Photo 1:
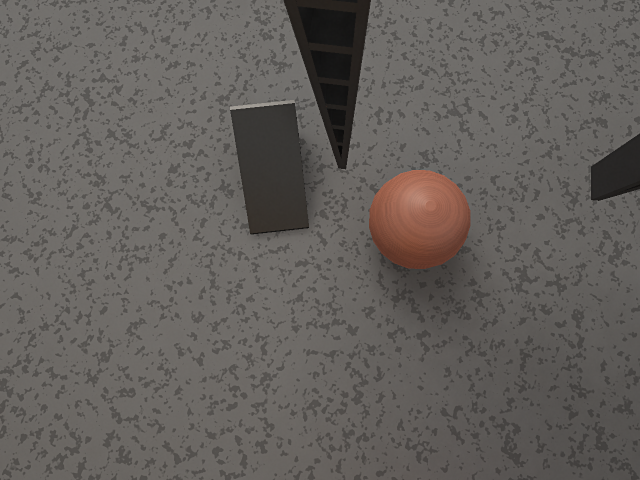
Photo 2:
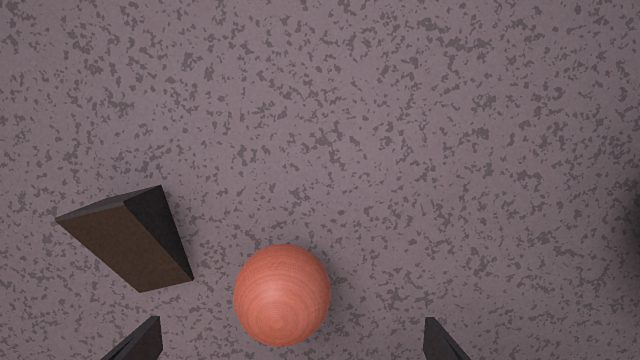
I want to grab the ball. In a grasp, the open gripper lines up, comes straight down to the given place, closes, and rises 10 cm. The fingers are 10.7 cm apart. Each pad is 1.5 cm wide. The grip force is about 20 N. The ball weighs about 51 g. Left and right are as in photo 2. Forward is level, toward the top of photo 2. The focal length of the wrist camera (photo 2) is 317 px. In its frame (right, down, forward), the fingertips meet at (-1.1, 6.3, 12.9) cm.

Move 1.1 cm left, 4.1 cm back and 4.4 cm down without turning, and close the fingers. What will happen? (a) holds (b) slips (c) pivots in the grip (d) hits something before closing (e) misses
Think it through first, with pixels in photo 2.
Open fingertips: (186, 345) and (375, 346)
Their height above the table: 3.4 cm
Way in: clear.
The fingers overlap it by 1.0 cm from their tips.
They meet a corner or a slope.
That's too steep for friction to hold.
Answer: b

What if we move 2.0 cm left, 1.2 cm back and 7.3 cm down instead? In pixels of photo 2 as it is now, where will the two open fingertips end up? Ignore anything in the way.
(186, 272) and (354, 273)
